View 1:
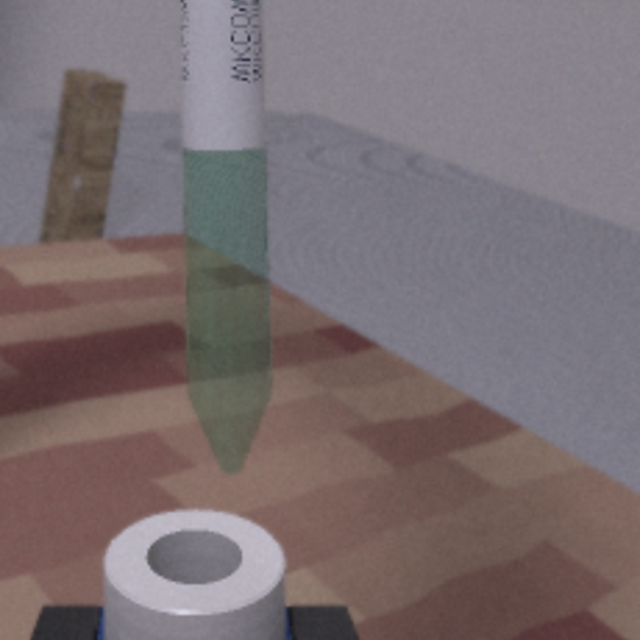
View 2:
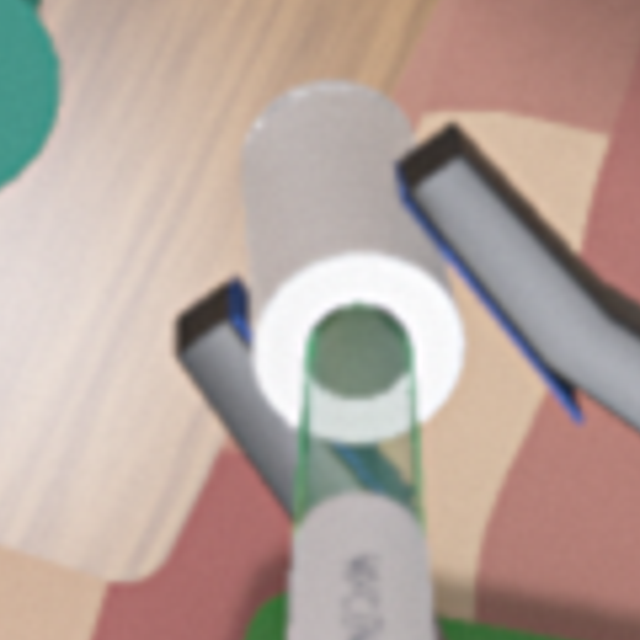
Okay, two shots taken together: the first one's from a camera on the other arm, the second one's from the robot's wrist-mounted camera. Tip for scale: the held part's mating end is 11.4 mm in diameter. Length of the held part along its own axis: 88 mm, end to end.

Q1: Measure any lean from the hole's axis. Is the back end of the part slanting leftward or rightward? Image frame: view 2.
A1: It slants leftward.

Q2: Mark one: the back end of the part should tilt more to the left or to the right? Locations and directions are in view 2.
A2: right

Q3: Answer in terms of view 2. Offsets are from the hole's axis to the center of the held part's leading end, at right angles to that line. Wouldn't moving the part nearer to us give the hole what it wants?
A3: No

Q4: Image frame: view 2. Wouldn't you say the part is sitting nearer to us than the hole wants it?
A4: Yes

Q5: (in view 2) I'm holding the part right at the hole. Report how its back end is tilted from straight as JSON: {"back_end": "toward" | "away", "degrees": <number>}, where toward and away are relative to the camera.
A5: {"back_end": "toward", "degrees": 5}
